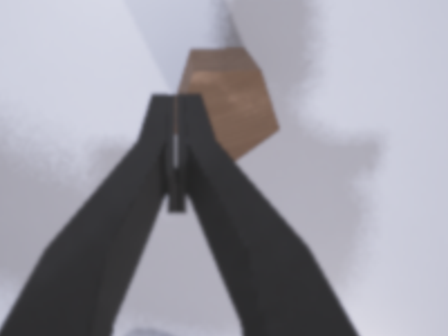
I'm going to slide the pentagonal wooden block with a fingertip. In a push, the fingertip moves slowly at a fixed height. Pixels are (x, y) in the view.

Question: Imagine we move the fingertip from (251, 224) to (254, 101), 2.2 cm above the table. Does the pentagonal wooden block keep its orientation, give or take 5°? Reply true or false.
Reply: false
